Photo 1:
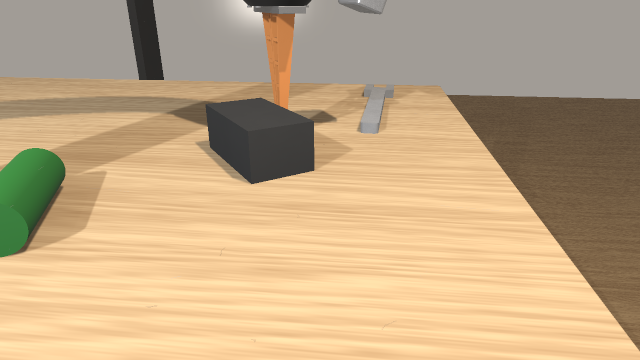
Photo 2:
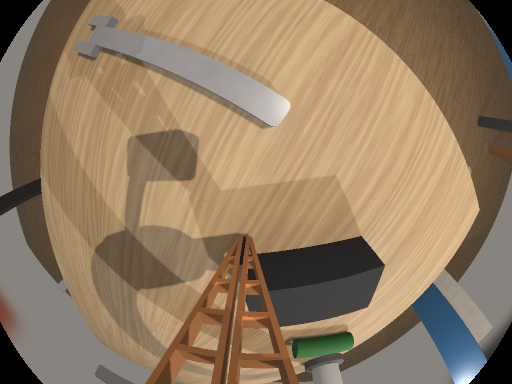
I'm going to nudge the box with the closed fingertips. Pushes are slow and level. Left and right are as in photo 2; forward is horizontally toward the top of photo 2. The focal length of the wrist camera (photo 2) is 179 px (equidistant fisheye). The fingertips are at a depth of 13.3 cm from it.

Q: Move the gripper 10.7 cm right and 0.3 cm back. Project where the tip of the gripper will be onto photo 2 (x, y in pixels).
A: (368, 237)

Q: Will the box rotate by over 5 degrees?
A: No.

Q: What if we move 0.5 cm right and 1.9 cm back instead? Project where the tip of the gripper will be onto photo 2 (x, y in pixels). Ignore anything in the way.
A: (251, 257)

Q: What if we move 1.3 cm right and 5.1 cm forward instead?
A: (262, 174)

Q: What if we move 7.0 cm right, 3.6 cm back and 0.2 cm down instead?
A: (323, 267)
